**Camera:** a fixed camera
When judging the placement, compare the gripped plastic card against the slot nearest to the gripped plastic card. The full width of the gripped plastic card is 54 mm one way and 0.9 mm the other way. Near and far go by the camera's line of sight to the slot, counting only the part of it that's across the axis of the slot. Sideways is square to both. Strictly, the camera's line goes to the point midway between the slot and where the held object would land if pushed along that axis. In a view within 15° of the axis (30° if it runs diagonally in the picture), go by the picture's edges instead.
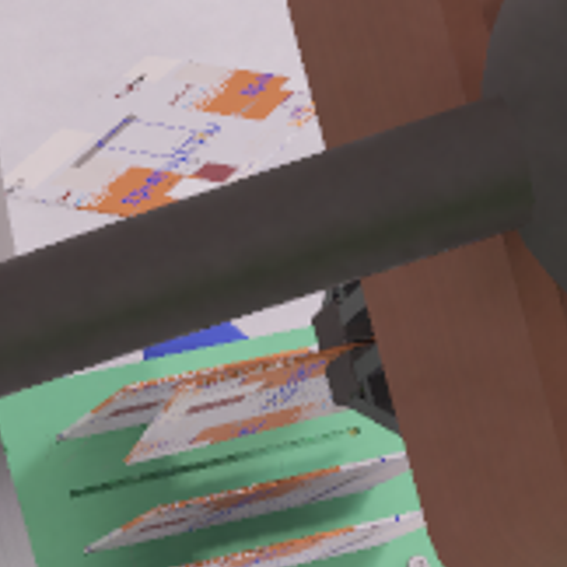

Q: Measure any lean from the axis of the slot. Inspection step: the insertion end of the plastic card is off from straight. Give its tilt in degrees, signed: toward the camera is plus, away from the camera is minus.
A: -8°
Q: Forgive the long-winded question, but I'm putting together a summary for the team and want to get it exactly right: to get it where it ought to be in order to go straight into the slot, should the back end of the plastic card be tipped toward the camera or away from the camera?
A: Away
